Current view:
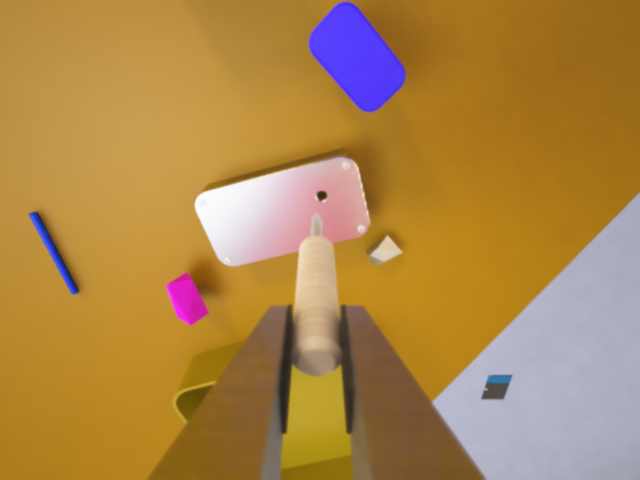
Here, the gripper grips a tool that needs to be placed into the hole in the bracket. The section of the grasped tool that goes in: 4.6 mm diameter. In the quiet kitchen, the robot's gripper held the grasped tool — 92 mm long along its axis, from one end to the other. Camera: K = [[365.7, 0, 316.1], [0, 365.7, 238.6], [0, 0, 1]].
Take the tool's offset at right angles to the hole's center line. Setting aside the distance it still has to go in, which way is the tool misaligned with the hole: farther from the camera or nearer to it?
Nearer

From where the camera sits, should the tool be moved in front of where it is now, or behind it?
behind

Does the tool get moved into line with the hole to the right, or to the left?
right

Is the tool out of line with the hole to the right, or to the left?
left

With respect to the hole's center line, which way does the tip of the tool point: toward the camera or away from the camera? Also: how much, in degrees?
0.0 degrees

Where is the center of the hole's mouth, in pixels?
[321, 196]

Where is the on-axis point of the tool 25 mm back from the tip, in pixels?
[316, 238]

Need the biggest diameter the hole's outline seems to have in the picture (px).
11 px

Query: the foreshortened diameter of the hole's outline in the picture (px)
10 px

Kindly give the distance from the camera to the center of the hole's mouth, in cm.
20.0 cm

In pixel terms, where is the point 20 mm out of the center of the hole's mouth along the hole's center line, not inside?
[322, 210]

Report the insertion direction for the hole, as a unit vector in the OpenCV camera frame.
[0.00, -0.46, 0.89]

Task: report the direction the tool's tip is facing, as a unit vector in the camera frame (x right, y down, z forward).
[0.00, -0.46, 0.89]

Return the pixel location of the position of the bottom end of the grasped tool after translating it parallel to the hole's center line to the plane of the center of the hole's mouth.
[316, 191]

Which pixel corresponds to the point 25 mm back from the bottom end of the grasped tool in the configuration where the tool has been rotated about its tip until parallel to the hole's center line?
[316, 238]

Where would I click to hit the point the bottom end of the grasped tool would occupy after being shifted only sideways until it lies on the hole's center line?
[322, 218]

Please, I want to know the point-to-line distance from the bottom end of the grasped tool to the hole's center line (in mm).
3.7 mm
